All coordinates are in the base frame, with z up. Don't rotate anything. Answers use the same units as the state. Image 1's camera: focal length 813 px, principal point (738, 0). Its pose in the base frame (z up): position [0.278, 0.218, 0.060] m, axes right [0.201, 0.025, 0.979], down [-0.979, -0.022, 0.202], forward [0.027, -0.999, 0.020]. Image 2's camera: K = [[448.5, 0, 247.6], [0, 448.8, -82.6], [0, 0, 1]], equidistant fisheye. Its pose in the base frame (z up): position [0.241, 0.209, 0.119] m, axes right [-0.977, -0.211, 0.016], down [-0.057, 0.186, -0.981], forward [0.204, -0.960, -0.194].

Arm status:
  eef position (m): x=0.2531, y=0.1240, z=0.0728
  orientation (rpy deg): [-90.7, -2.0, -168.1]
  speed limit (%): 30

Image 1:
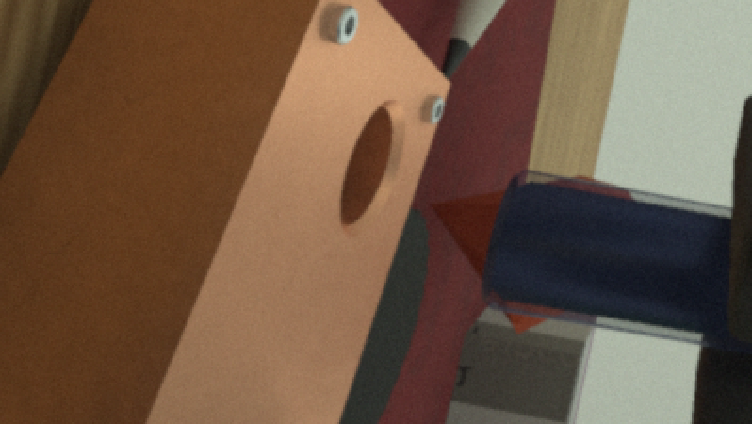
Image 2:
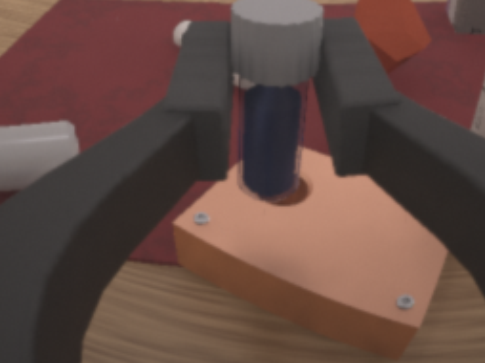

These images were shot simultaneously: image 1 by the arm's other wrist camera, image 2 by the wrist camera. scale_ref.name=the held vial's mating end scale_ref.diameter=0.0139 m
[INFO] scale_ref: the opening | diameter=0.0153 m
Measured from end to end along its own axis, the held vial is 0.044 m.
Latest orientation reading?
[-90.7, -2.0, -168.1]

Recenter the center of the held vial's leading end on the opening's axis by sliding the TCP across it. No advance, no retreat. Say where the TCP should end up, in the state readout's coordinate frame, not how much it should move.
x=0.2517, y=0.1019, z=0.0728

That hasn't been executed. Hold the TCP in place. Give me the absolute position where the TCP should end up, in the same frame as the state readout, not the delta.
x=0.2531, y=0.1240, z=0.0728
